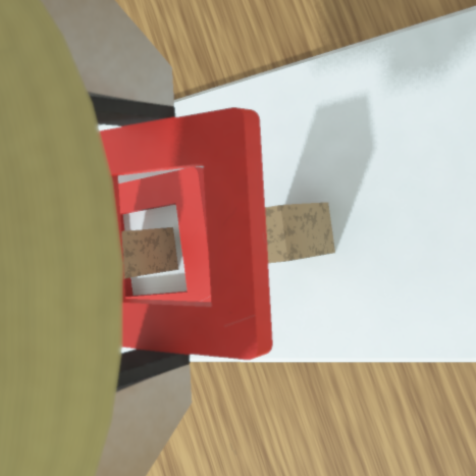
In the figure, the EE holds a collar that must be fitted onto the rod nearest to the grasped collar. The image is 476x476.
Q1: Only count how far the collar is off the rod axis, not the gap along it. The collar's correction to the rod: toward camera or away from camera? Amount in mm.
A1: Toward camera, 0.7 mm.
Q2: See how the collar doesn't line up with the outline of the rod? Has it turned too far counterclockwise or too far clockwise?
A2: clockwise
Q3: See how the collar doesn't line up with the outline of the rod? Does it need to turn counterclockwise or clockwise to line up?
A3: counterclockwise
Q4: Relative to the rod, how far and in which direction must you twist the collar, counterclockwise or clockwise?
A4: Twist it 5.1° counterclockwise.
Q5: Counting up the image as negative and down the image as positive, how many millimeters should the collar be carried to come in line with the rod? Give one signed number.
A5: +1.9 mm
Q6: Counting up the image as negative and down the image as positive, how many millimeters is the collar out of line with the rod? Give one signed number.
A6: -1.9 mm
